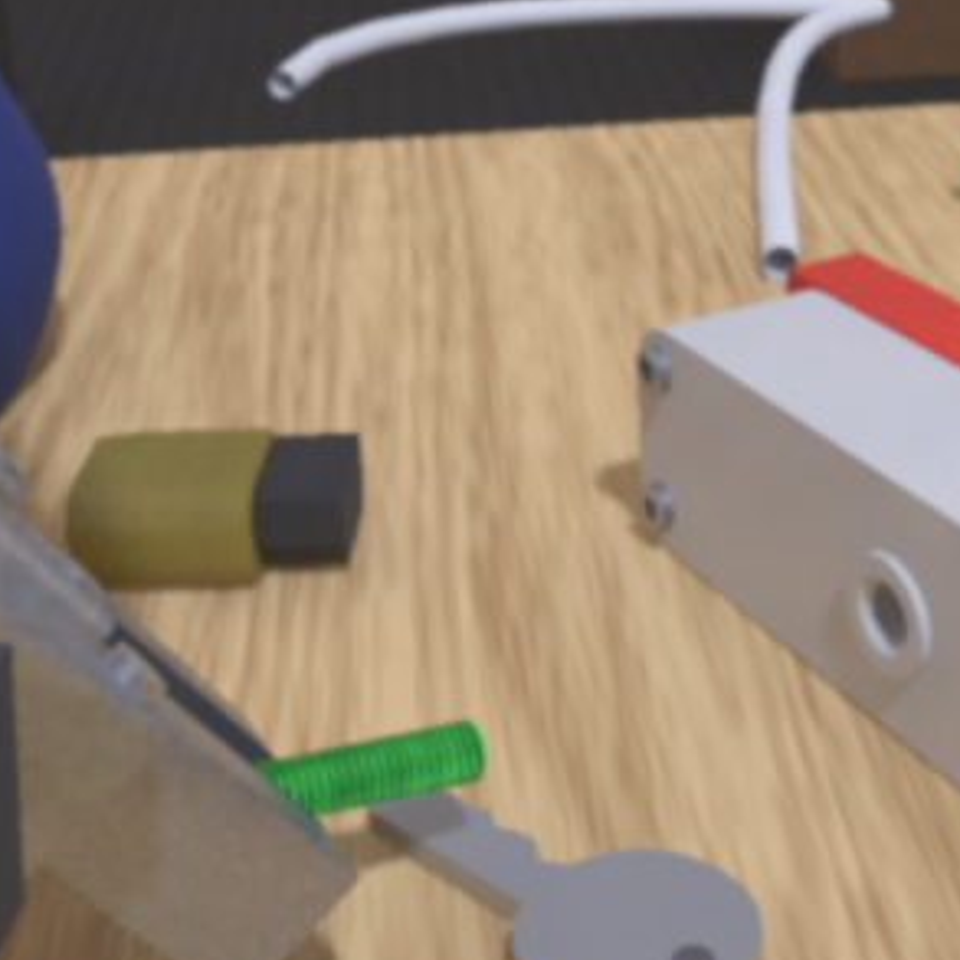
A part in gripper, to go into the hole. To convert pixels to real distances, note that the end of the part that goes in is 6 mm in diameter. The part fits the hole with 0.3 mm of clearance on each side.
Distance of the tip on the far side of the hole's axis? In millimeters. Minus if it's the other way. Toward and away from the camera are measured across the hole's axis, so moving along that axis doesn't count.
0.0
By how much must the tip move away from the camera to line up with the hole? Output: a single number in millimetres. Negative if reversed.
0.0
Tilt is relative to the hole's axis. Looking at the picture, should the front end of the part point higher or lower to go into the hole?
higher
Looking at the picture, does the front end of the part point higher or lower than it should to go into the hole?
lower
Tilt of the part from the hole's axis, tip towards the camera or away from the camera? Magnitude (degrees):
Away, 7°
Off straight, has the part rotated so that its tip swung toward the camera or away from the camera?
Away from the camera
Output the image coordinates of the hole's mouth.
[882, 616]
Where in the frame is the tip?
[473, 749]
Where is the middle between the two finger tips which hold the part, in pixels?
[240, 850]
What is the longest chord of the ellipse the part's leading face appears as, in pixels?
63 px
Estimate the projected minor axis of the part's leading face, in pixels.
27 px
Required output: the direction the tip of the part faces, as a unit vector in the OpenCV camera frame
[0.83, -0.06, 0.55]
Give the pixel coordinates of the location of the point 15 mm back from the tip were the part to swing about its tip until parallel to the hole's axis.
[322, 801]
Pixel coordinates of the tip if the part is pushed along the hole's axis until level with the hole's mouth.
[880, 610]
